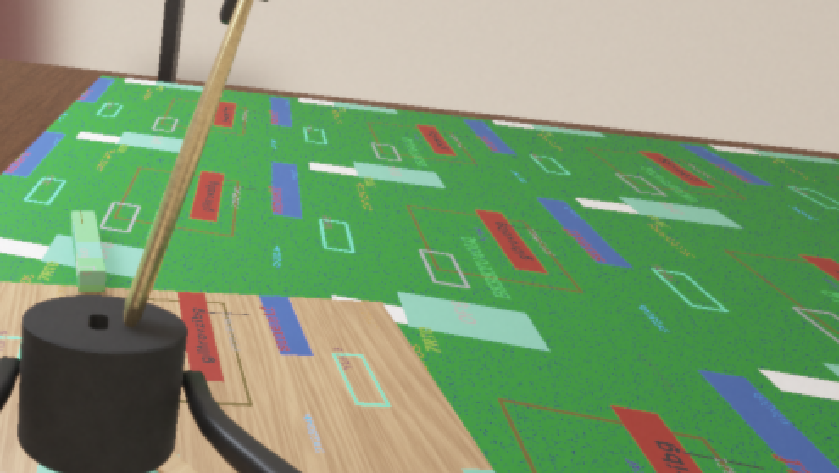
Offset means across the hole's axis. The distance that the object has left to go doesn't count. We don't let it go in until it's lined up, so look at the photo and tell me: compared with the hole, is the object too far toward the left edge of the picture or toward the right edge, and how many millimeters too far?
Toward the right edge, 9 mm

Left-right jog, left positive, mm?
9 mm

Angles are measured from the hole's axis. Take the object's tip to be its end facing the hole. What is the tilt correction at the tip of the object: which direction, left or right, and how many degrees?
Right, 14°

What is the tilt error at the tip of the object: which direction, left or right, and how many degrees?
Left, 14°

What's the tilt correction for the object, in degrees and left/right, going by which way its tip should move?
14° right
